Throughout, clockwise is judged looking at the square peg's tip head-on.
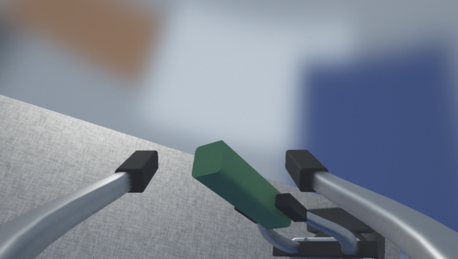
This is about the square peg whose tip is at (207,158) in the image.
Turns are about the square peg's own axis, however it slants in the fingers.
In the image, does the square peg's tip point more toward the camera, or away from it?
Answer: Toward
